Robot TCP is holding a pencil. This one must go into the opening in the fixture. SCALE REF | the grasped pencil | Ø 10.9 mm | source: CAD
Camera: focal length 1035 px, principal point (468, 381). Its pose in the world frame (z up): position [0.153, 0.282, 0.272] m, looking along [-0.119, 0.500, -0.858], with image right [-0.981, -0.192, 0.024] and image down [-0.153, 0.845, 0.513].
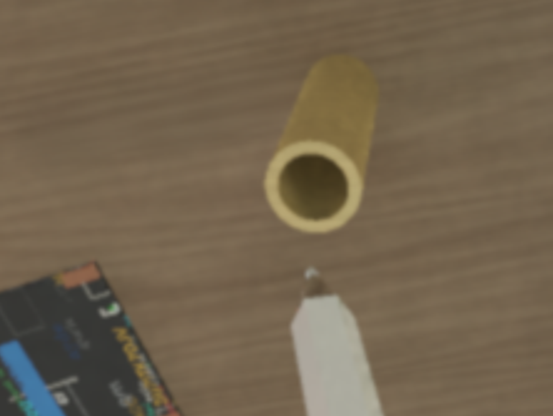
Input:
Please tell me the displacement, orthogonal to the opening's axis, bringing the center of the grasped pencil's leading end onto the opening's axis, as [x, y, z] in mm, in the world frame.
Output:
[2.7, -7.8, 0.0]
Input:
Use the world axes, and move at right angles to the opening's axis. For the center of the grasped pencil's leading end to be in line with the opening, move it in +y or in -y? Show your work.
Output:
Move right ≈ -3.7 mm, along [-0.99, 0.13, 0.00]
Move away from the camera ≈ -7.4 mm, along [0.13, 0.99, 0.00]
y: -3.7 × 0.13 + -7.4 × 0.99 = -7.8 mm
Final answer: -y
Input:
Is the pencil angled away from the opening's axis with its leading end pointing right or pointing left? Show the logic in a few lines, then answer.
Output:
Leading end at (310, 270)
30 mm back along its center line: (329, 351)
If it were straight, that would be at (291, 347)
The difference has a component of 38.4 px right
At about 6.16 px/mm, that's 38.4 / 6.16 = 6.2 mm
Its tail end leans asin(6.2 / 30) = 12° that way, so its leading end points left
Final answer: Left
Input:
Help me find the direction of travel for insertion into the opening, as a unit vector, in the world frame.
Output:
[0.00, 0.00, -1.00]
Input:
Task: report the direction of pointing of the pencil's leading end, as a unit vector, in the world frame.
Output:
[0.21, 0.00, -0.98]
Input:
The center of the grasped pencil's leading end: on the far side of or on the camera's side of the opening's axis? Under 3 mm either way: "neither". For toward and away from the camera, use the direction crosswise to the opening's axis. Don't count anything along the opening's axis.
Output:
Far side
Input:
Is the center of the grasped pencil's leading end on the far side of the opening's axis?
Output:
Yes
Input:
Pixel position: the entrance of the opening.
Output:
(313, 187)
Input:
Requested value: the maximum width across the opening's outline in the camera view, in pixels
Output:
73 px
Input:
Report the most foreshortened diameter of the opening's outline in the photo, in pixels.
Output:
67 px
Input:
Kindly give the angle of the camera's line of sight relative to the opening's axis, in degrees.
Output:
21°
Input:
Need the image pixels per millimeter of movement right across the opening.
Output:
5.0
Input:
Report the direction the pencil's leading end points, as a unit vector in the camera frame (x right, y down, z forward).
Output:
[-0.23, -0.53, 0.82]
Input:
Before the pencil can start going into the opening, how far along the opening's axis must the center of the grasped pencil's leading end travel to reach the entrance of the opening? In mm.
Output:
22.2 mm
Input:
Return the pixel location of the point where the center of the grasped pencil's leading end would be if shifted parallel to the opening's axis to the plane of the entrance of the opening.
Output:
(322, 225)
